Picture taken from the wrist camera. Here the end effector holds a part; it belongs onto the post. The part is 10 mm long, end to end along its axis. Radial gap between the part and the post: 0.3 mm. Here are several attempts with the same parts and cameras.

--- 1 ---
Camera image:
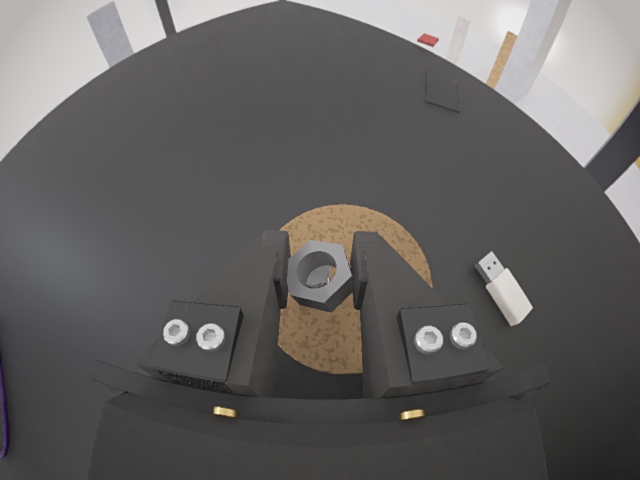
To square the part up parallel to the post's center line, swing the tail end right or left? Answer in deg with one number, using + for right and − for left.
15
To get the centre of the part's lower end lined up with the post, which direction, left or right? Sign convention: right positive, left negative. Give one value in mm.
-4
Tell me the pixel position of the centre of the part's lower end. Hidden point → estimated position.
[324, 282]
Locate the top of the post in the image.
[313, 270]

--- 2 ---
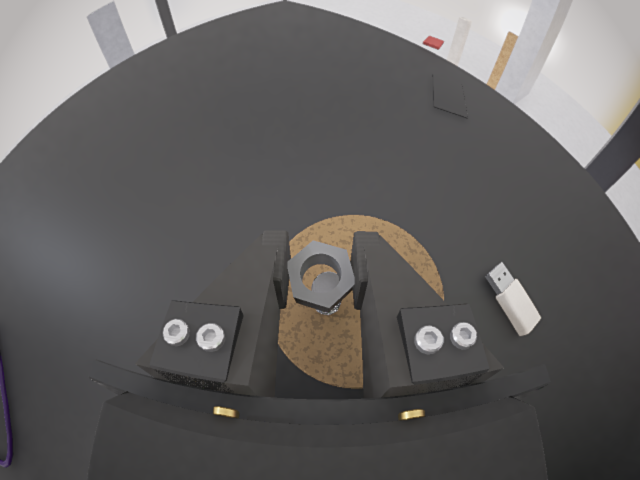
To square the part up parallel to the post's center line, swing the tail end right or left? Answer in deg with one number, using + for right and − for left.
0
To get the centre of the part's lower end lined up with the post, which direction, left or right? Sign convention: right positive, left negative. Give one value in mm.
3
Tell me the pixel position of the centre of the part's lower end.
[320, 281]
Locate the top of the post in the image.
[328, 286]

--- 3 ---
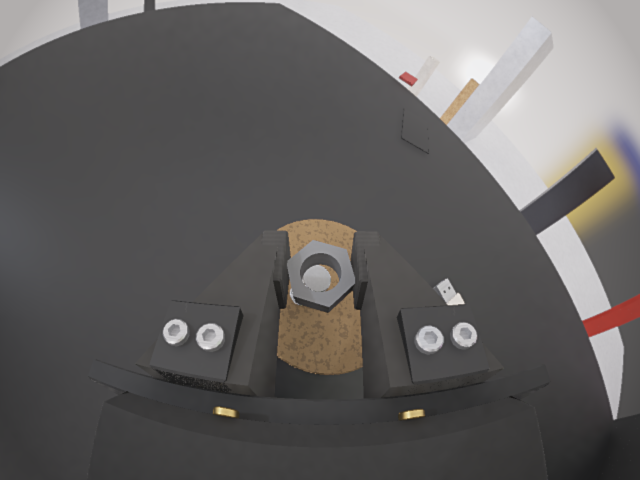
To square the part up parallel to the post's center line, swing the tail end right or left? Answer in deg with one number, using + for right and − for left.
18
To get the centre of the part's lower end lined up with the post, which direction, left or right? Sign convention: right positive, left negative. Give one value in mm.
3
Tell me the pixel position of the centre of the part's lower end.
[320, 281]
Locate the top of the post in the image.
[317, 278]

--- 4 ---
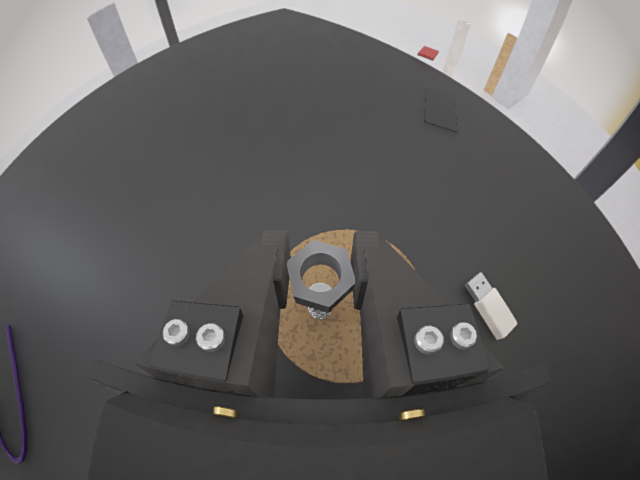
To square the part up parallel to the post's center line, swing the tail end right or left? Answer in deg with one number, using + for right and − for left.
0
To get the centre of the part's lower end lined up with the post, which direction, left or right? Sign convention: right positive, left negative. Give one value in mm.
0
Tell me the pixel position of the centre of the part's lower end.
[320, 281]
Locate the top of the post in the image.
[320, 296]

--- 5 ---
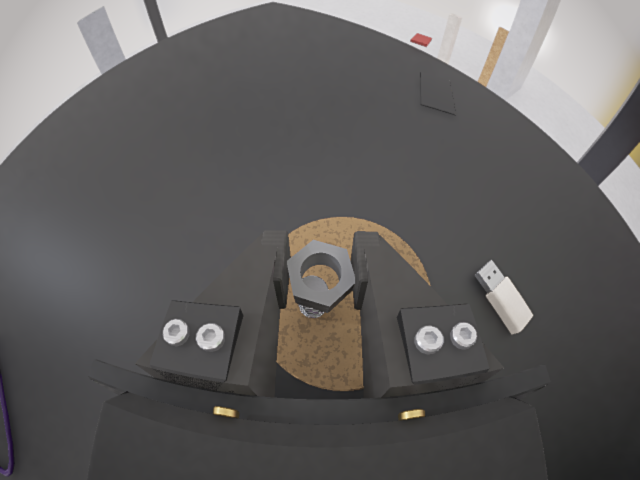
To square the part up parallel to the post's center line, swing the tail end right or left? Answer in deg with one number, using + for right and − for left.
-1
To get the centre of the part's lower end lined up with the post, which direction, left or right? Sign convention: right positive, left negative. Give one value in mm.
-3
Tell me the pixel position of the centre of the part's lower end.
[320, 282]
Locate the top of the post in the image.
[311, 290]

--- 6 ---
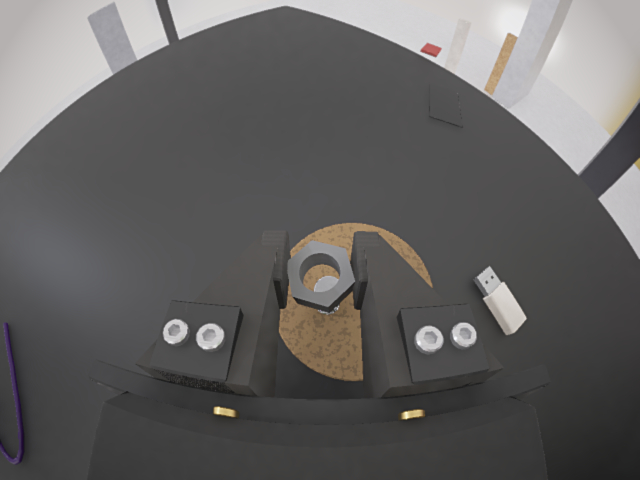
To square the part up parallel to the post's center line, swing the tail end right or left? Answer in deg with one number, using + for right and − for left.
4
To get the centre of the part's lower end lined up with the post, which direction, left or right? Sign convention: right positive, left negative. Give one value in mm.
3
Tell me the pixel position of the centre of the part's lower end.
[321, 281]
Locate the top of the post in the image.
[329, 289]

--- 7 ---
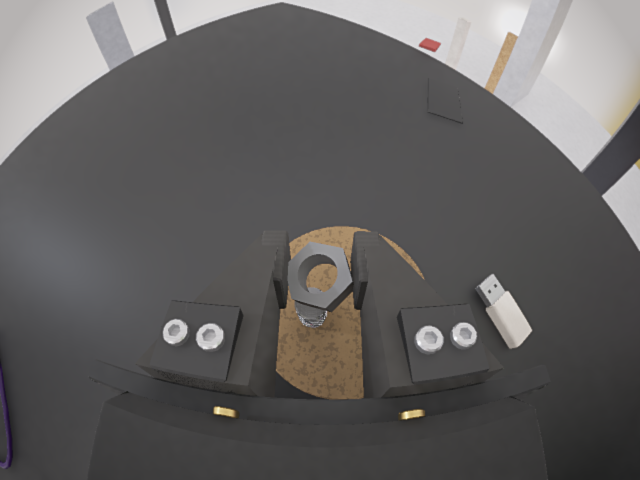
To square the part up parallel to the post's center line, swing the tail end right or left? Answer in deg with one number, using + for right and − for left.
13
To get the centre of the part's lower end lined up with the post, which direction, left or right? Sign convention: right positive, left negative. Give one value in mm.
-5
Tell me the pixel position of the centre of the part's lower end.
[324, 281]
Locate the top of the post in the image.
[311, 302]

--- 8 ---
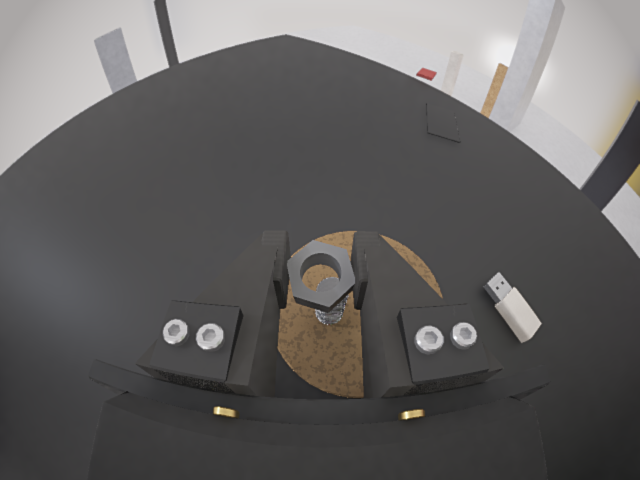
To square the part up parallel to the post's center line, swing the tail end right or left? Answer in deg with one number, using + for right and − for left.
0
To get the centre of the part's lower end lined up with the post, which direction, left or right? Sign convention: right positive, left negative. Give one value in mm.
4
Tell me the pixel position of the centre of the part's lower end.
[320, 281]
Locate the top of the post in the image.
[332, 291]
